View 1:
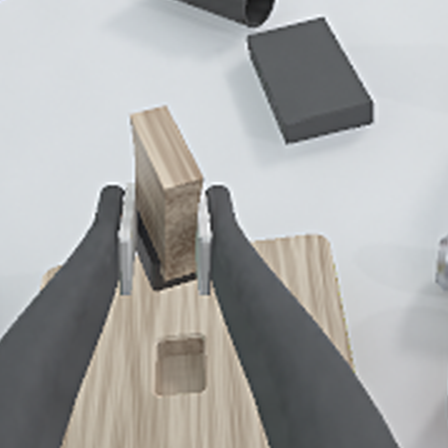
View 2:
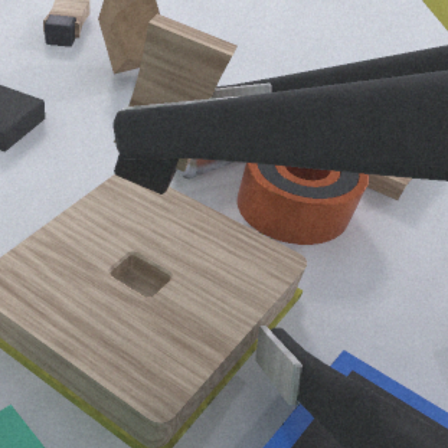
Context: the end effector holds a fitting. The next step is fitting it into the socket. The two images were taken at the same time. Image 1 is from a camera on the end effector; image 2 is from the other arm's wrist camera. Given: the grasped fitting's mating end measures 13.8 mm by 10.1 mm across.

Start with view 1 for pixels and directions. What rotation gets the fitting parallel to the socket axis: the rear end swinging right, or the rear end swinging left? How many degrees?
left, 9 degrees
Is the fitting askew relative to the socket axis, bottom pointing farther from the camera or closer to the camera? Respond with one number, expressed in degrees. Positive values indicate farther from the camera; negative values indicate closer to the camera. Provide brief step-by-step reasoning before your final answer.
If it were straight, the fitting would be seen about 44° from end-on
It's seen about 35° from end-on
Its rear end leans 44 - 35 = 9° closer to the camera, so its bottom points farther from the camera
Final answer: +9
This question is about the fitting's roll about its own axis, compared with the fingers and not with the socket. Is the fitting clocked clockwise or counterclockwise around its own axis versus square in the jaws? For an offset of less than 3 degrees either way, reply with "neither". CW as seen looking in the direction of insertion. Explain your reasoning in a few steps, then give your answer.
Across its bottom, its midline runs from (143, 266) to (187, 253)
Square in the fingers, that would run from (141, 260) to (189, 260)
So it's rolled about 20° counterclockwise
Final answer: counterclockwise
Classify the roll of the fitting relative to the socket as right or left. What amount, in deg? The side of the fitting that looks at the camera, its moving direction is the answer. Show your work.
Across its bottom, its midline runs from (143, 266) to (187, 253)
Matched to the socket, that would run from (141, 260) to (189, 260)
So it's rolled about 20° right
Final answer: right, 20 degrees
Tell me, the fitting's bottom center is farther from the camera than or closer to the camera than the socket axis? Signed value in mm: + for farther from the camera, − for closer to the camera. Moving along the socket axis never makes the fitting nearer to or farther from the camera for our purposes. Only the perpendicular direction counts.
+3.5
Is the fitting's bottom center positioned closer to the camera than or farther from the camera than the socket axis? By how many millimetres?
farther, 3.5 mm
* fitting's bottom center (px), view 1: (165, 260)
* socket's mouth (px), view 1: (179, 364)
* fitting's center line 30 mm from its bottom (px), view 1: (165, 161)
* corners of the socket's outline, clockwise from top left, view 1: (155, 339), (203, 334), (204, 390), (154, 395)
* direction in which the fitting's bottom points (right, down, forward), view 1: [0.00, 0.63, 0.77]
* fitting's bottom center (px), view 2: (143, 175)
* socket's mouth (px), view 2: (140, 273)
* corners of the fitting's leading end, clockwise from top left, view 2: (125, 157), (172, 177), (162, 195), (113, 174)
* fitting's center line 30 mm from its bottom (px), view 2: (186, 55)
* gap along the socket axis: 30.0 mm
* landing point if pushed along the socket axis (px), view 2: (134, 261)
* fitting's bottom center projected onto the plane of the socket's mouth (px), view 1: (190, 347)
